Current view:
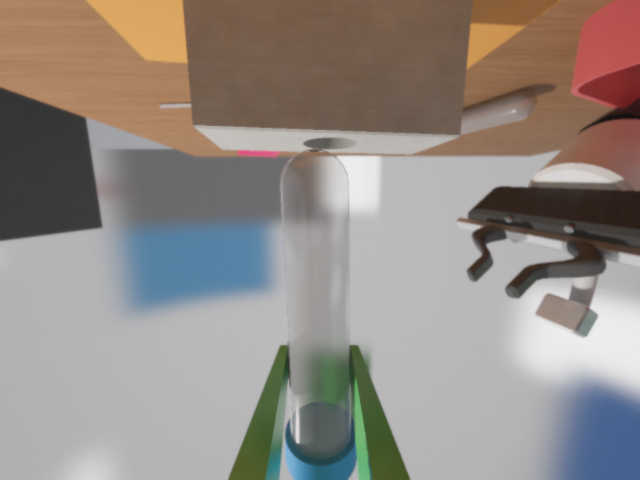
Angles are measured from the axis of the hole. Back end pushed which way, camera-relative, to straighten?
Away from the camera.
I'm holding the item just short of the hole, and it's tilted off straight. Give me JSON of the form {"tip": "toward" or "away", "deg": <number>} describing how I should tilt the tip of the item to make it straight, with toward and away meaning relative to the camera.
{"tip": "toward", "deg": 2}
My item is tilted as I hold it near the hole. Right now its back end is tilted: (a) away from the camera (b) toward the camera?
b
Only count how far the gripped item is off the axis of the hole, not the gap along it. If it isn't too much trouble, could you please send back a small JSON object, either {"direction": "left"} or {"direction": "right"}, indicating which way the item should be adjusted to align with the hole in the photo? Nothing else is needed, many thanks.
{"direction": "right"}
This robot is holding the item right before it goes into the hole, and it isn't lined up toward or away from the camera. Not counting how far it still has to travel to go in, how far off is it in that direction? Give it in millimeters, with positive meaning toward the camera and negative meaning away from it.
+30 mm
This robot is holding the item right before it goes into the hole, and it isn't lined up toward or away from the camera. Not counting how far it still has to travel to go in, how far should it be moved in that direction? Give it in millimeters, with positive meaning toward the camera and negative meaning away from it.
-30 mm
